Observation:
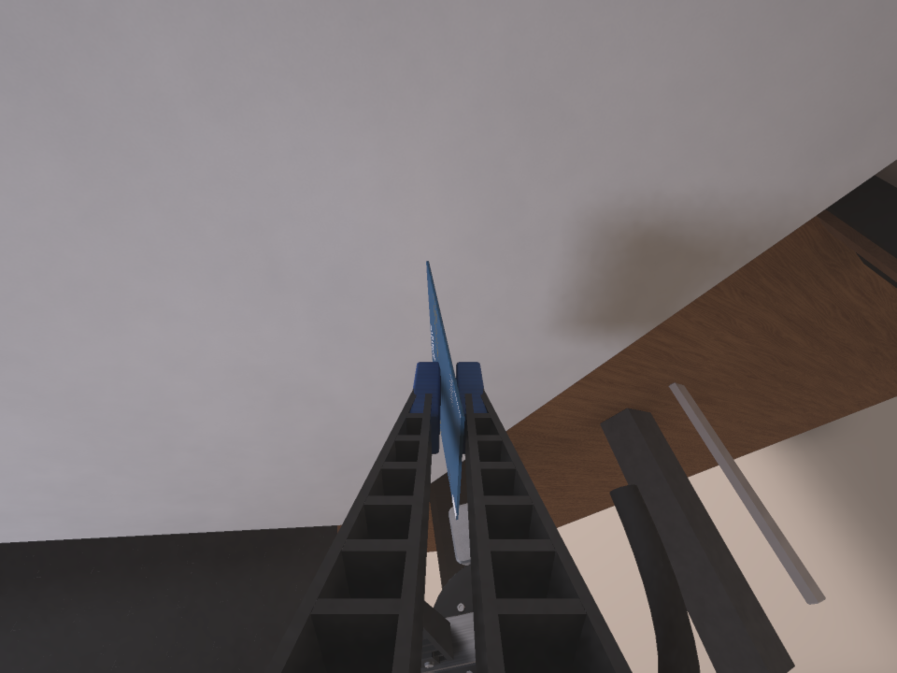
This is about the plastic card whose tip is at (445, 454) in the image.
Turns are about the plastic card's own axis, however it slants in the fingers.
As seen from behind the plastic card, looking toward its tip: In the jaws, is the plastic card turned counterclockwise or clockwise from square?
Counterclockwise

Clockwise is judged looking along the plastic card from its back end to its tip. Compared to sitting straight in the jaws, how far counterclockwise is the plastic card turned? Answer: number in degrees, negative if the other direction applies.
10

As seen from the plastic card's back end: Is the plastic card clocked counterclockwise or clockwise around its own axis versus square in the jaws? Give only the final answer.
Counterclockwise

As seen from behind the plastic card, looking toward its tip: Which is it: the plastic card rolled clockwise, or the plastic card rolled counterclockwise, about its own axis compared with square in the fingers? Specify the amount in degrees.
10° counterclockwise
